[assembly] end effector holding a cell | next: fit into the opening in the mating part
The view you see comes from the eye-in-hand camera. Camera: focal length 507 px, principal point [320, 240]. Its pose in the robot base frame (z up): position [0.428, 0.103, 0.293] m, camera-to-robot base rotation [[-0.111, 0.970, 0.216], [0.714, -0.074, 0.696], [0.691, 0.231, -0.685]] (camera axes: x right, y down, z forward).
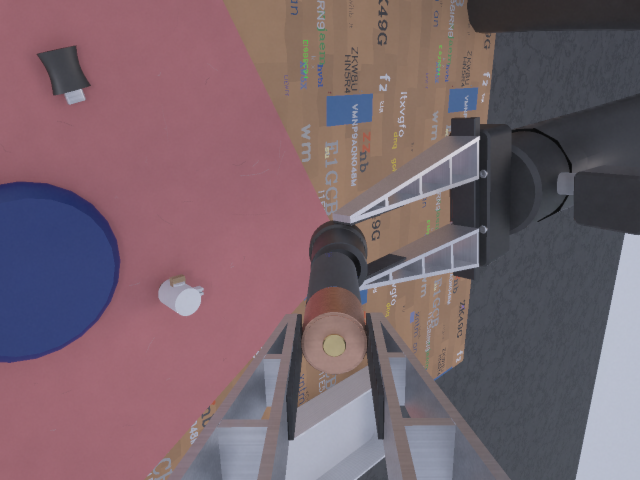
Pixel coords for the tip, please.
[333, 273]
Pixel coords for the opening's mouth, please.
[339, 269]
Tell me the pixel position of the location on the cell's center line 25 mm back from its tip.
[333, 294]
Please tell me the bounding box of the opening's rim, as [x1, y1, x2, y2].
[317, 249, 360, 289]
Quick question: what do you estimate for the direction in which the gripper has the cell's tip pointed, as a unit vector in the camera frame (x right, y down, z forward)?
[0.02, -0.23, 0.97]
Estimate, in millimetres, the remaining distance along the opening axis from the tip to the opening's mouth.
16.5 mm
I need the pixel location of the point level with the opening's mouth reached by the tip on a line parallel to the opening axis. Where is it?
[333, 259]
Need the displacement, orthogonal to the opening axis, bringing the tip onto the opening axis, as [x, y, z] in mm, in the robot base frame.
[4.5, 2.6, 1.9]
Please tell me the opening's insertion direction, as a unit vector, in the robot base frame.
[-0.10, 0.70, -0.71]
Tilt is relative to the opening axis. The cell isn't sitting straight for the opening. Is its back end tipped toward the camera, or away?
Toward
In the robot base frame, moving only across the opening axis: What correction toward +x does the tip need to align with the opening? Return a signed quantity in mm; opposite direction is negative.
4.5
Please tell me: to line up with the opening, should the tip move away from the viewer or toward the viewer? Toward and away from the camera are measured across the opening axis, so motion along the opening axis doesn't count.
away
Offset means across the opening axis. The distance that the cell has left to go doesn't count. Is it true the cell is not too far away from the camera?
Yes
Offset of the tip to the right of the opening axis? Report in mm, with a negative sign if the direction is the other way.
-2.4
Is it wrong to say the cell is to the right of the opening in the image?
Yes
